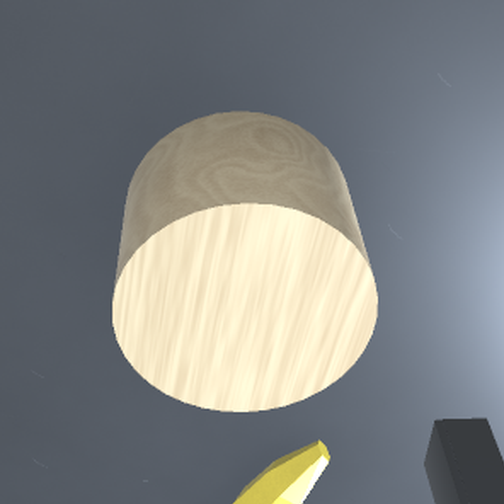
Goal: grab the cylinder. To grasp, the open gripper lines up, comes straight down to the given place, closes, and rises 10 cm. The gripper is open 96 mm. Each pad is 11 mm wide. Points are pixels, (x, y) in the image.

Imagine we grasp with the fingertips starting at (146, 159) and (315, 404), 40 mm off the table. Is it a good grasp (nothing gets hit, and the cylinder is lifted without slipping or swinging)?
Yes
